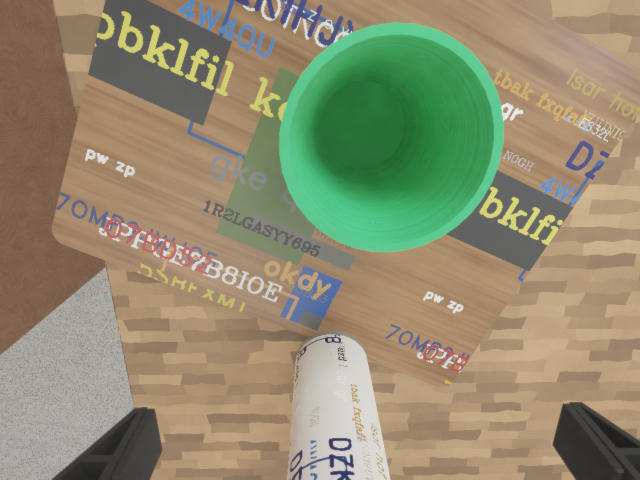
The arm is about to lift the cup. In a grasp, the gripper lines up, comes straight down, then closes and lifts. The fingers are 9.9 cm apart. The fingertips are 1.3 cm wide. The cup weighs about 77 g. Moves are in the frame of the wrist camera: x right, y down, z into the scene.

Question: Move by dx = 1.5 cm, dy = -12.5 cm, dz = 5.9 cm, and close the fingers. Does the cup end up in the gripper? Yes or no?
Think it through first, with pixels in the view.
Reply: Open fingertips: (257, 42) and (508, 40)
Their height above the table: 7.6 cm
Way in: clear.
The fingers overlap it by 2.6 cm from their tips.
They meet a corner or a slope.
That's too steep for friction to hold.
Answer: No
